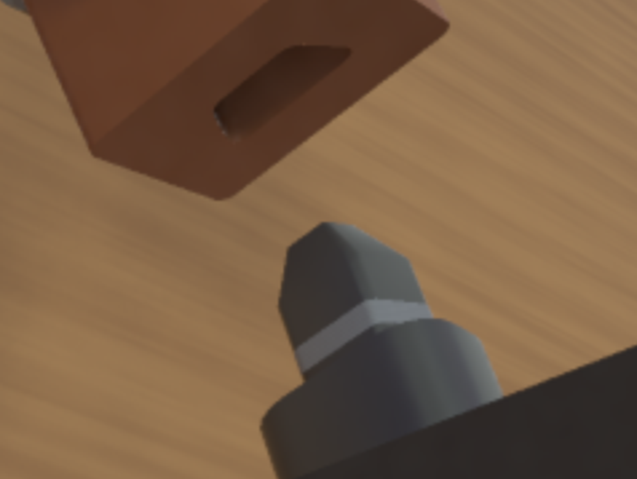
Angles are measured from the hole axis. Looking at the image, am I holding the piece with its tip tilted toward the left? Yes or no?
No
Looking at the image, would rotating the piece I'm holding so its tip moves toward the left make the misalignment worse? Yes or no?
No
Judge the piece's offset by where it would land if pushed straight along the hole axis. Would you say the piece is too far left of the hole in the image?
Yes
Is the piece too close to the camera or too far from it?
Too far
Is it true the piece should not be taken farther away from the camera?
Yes
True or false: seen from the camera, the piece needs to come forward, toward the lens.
True
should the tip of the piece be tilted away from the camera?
no
